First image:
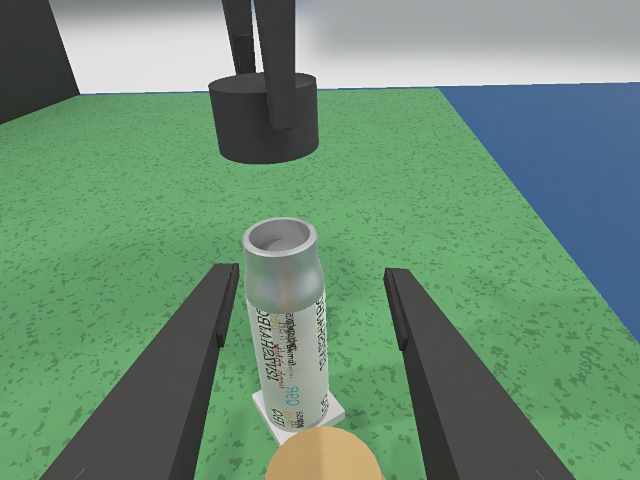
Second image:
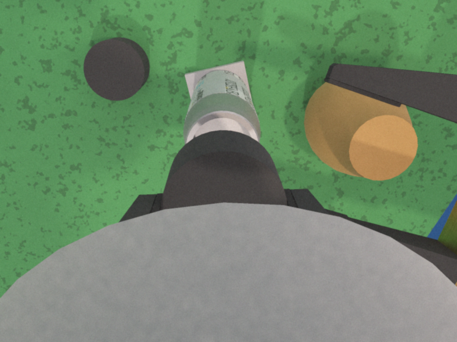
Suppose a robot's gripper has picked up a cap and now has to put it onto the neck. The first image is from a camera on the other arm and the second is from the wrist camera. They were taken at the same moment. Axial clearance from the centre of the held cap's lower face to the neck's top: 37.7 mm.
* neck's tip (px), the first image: (279, 234)
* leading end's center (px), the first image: (269, 146)
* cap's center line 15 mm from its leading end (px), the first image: (265, 104)
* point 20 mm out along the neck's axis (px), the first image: (274, 190)
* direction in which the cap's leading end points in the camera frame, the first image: [0.04, 0.85, 0.53]
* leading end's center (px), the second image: (223, 182)
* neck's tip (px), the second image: (222, 148)
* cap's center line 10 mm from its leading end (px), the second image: (223, 194)
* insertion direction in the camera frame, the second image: [-0.02, -0.35, 0.94]
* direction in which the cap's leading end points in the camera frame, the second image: [-0.02, -0.34, 0.94]
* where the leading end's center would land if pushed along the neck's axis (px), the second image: (222, 148)
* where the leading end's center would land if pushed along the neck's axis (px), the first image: (279, 234)
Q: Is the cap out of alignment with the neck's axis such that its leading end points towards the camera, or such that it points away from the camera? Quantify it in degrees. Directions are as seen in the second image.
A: 0 degrees
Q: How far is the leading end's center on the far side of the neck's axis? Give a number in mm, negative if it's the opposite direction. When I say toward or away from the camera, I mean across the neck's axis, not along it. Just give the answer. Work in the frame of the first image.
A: 0.0
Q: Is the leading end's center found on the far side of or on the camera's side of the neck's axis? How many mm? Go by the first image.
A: 0.0 mm
